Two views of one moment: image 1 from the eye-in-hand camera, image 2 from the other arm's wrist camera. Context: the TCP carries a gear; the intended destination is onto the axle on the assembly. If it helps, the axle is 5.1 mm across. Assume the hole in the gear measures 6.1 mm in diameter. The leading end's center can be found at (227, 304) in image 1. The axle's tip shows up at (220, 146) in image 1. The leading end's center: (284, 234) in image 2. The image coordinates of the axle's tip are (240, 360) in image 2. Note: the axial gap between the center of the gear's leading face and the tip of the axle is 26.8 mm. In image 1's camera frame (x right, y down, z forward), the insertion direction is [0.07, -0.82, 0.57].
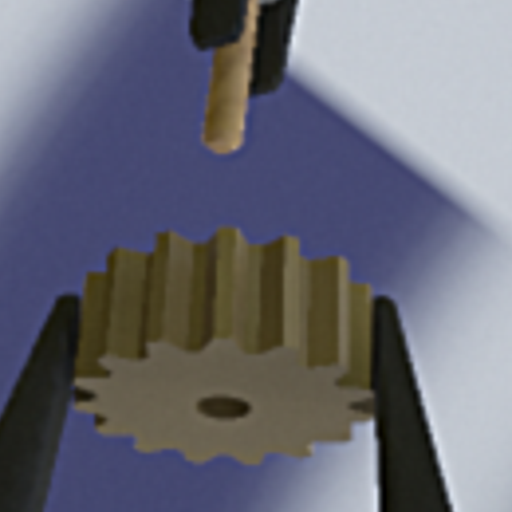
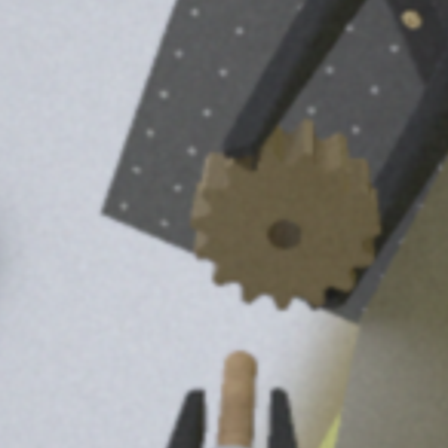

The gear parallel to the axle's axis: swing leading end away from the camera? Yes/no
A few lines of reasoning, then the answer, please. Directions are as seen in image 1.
Leading end at (227, 304)
10 mm back along its center line: (224, 385)
If it were straight, that would be at (218, 386)
The difference has a component of 1.6 px towards the camera
At about 3.55 px/mm, that's 1.6 / 3.55 = 0.5 mm
Its tail end leans asin(0.5 / 10) = 3° that way, so its leading end points away from the camera
Answer: no
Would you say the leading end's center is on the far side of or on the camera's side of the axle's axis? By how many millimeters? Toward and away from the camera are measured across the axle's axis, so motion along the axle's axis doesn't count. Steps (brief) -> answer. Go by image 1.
Image 1: leading end at (227, 304), axle at (220, 146)
Image 2: leading end at (284, 234), axle at (240, 360)
Let g be the gap along the axis, d the offset away from image 1's camera, and s the offset to the right in image 1
s ≈ 3.1 mm
In image 1 it looks 17.3 mm out along the axis: 0.84 g + 0.54 d - 0.01 s = 17.3
In image 2 it looks 22.1 mm out along the axis: 0.58 g - 0.49 d + 0.66 s = 22.1
Solving: g = 26.7 mm, d = -9.4 mm
Answer: camera's side, 9.4 mm
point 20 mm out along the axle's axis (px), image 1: (203, 285)
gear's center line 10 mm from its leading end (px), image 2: (285, 205)
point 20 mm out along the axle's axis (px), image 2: (245, 293)
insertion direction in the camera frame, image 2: [0.01, 0.48, -0.88]
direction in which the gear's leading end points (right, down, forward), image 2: [0.00, 0.54, -0.84]
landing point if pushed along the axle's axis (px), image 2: (283, 318)
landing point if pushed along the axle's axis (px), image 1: (250, 107)
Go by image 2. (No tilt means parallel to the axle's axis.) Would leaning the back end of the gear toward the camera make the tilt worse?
Yes
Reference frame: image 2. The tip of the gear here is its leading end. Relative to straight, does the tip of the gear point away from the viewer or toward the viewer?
away
